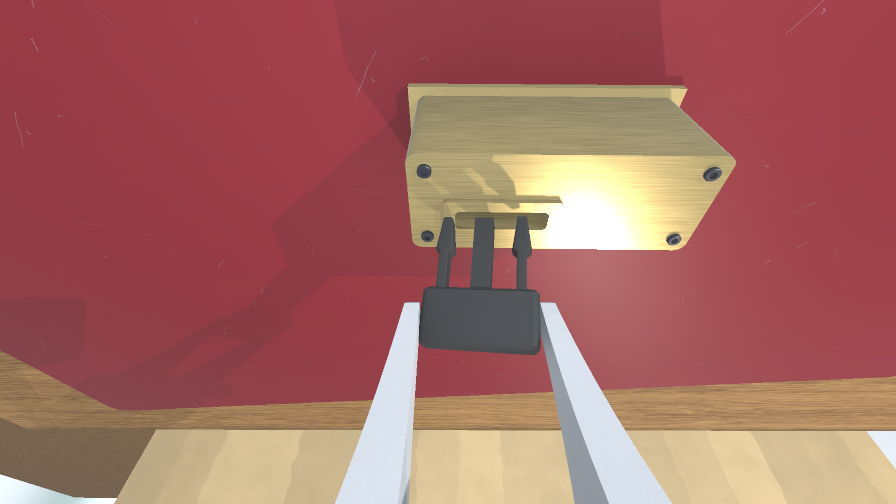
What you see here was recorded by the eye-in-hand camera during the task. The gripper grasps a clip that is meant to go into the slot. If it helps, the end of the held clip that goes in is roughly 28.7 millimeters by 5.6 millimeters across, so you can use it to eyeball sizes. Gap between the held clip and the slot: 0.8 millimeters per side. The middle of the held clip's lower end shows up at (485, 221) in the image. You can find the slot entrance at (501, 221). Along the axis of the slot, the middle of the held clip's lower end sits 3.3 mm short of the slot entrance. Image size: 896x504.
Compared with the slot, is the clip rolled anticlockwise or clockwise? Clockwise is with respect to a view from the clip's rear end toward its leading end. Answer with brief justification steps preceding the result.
Across its leading end, its midline runs from (445, 221) to (527, 221)
Matched to the slot, that would run from (444, 218) to (526, 224)
So it's rolled about 9° anticlockwise
=> anticlockwise

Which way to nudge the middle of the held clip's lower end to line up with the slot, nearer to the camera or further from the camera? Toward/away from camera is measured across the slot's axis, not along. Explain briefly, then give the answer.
Leading end at (485, 221), slot at (501, 221)
Gap along the axis ≈ 3.3 mm
Pushed straight in, it lands at (484, 215)
Its miss has a component of 8.0 px nearer to the camera
Scale that way ≈ 2.4 px/mm
Offset = 8.0 / 2.4 = 3.3 mm
=> further

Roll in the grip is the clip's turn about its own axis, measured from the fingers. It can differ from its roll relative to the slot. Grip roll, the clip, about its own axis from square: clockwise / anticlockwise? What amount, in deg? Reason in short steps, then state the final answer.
Across its leading end, its midline runs from (445, 221) to (527, 221)
Square in the fingers, that would run from (444, 218) to (526, 224)
So it's rolled about 10° anticlockwise
=> 10 degrees anticlockwise

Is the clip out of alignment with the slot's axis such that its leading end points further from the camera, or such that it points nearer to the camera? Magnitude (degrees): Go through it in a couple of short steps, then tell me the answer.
If it were straight, the clip would be seen about 40° from end-on
It's seen about 59° from end-on
Its rear end leans 59 - 40 = 19° further from the camera, so its leading end points nearer to the camera
=> 19 degrees nearer

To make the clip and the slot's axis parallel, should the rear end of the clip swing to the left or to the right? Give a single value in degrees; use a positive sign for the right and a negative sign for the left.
8

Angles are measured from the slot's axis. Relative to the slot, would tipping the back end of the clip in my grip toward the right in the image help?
Yes
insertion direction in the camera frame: [0.02, -0.70, 0.72]
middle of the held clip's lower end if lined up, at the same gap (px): (502, 227)
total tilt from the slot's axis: 20 degrees
